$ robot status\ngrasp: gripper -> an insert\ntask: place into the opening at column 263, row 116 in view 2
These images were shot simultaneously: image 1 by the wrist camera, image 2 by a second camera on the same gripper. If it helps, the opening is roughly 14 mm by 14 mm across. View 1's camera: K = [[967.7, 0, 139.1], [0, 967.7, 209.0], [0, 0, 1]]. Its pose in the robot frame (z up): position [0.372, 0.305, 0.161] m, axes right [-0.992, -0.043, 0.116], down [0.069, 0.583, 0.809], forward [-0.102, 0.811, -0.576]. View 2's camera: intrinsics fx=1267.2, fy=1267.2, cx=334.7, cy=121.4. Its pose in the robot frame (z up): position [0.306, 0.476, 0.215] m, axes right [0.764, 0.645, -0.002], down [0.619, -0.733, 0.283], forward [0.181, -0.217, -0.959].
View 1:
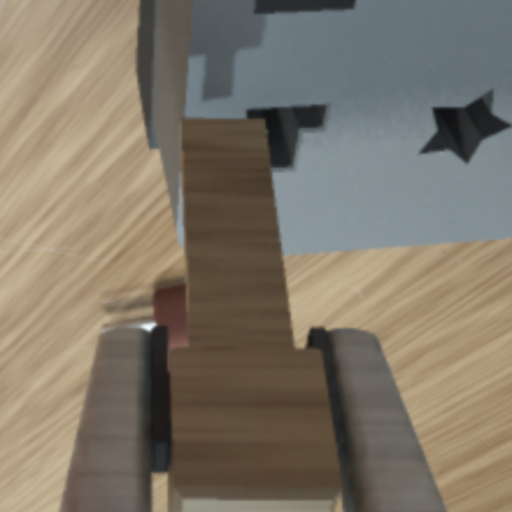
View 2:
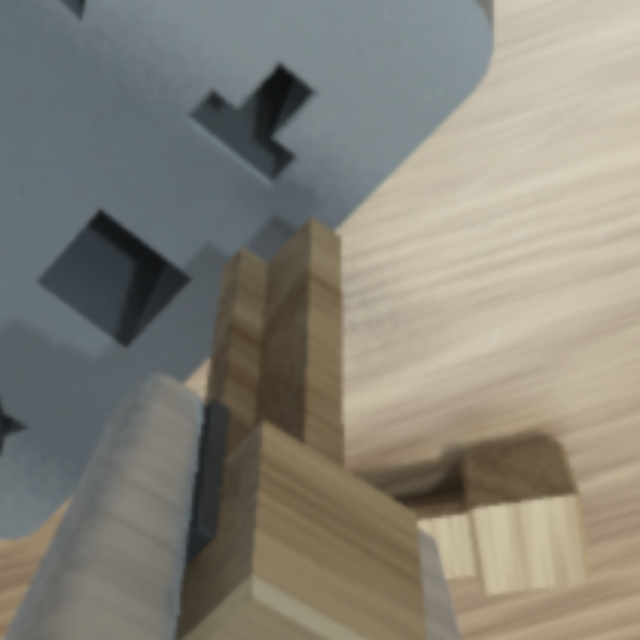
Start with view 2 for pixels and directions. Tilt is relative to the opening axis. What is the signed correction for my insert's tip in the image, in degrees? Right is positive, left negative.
7°
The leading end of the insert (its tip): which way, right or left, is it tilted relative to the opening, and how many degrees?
Left, 7°
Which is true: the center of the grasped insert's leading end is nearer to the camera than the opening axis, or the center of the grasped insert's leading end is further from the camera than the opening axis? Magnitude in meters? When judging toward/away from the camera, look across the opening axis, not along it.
Further, 0.0128 m
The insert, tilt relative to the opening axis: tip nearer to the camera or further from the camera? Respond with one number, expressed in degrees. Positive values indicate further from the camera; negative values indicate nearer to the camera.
-1
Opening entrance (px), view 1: x=283, y=140
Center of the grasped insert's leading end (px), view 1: x=219, y=149
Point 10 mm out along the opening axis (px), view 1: x=296, y=178
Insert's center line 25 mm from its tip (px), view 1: x=229, y=267
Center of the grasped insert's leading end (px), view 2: x=294, y=260
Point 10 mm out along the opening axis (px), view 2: x=249, y=148
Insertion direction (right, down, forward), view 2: [0.11, -0.41, 0.91]
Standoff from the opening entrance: 0.0106 m
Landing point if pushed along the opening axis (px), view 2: x=305, y=220
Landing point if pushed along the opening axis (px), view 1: x=208, y=108
